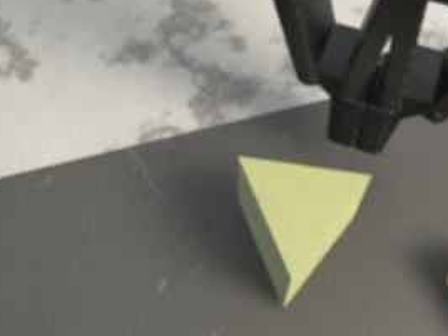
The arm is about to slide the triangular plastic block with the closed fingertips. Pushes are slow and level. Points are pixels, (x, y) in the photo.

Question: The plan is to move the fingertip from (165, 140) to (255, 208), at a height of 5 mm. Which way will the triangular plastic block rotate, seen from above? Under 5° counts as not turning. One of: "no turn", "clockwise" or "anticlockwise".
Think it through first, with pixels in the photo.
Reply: In the photo, it goes mostly right.
The center of mass is at (295, 222). Projected to the push's height, it's at (292, 235).
The push's line passes through the center of mass.
Pushing right, through the center of mass, slides it with almost no turn.
Answer: no turn
